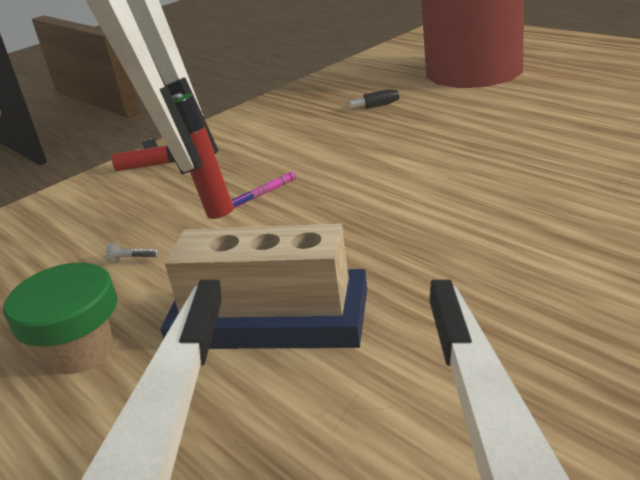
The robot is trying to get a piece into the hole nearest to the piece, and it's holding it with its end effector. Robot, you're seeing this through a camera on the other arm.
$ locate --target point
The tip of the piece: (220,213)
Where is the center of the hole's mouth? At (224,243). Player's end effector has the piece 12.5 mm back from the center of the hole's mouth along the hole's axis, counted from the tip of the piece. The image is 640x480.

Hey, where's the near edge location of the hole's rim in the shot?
(225,250)
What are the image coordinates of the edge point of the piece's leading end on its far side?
(220,208)
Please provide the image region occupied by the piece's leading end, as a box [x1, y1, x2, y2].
[207, 206, 233, 219]
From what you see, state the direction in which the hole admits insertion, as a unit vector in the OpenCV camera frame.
[0.12, 0.84, 0.52]
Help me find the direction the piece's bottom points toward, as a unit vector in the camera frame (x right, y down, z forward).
[0.27, 0.87, 0.40]
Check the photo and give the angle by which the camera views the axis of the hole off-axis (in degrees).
59.6°
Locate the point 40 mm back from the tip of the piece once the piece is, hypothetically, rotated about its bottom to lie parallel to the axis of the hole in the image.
(197,110)
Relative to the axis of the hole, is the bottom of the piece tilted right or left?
right
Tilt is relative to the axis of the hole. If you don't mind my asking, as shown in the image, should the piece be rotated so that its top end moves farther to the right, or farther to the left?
Its top end should move 7.2° farther to the right.
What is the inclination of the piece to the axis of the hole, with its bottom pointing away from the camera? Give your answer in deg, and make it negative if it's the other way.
-8.8
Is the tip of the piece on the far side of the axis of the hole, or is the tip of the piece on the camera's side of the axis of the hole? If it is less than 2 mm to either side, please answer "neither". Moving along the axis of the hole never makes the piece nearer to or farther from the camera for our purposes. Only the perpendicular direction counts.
neither
